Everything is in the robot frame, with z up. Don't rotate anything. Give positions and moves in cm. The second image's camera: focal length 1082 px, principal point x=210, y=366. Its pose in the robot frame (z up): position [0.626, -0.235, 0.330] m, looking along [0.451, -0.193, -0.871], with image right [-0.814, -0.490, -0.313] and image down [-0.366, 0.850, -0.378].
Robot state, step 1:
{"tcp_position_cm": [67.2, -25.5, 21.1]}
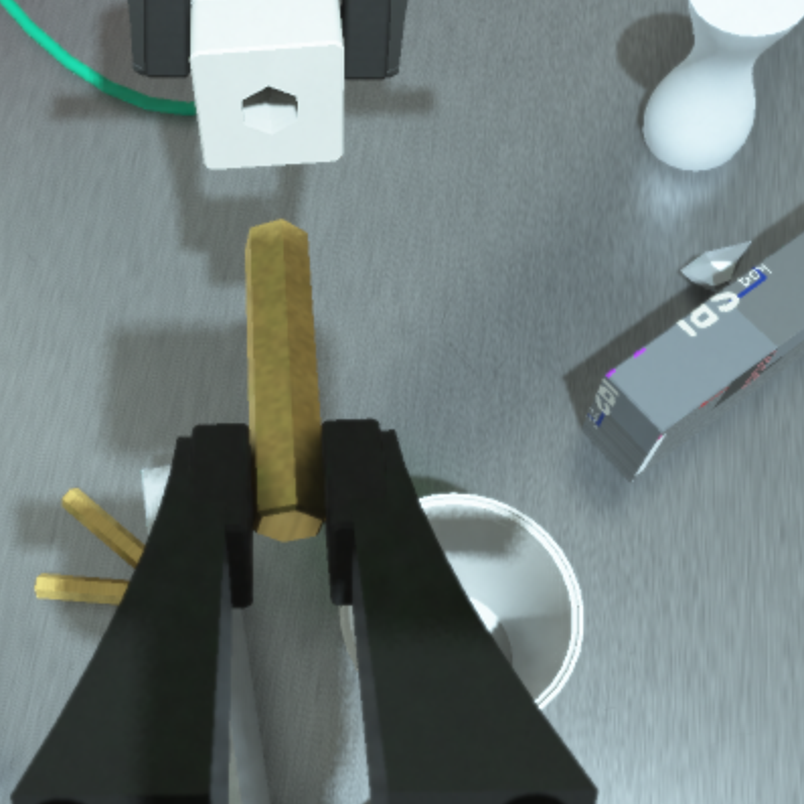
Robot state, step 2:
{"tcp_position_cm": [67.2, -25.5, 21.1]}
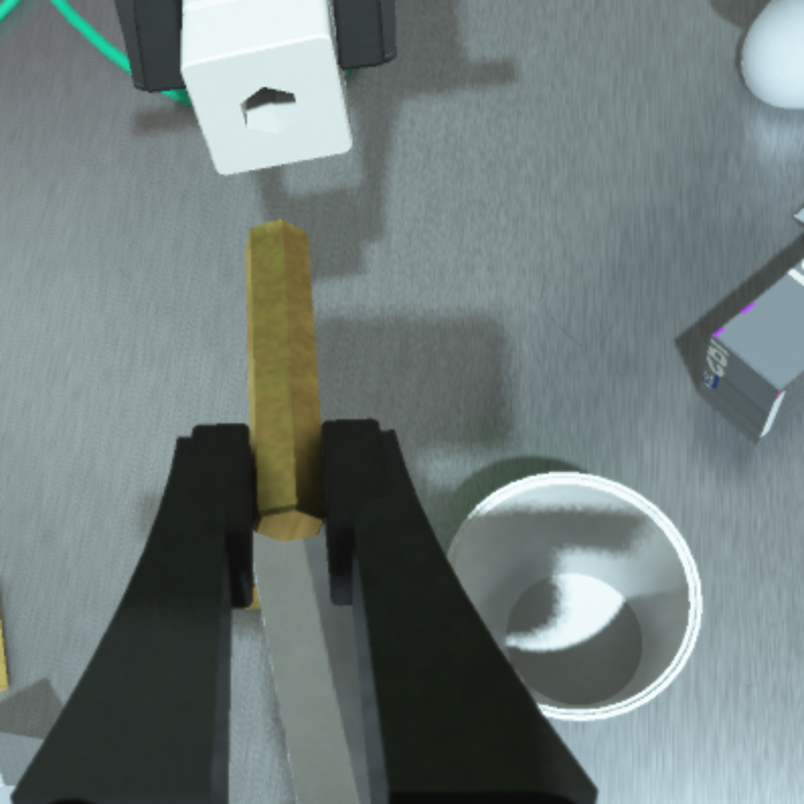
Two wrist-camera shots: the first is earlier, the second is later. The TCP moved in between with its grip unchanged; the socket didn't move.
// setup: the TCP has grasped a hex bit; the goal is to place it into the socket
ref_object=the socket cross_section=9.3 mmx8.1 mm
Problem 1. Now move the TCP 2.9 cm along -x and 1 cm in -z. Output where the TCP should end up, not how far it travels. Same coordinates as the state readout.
[64.3, -25.5, 20.1]
